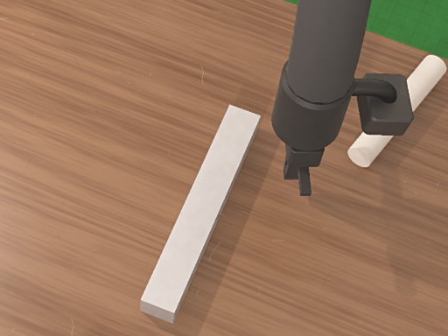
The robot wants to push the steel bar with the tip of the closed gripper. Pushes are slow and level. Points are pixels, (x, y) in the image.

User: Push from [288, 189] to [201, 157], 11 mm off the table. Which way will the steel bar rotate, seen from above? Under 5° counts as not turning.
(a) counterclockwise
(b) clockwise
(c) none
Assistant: a
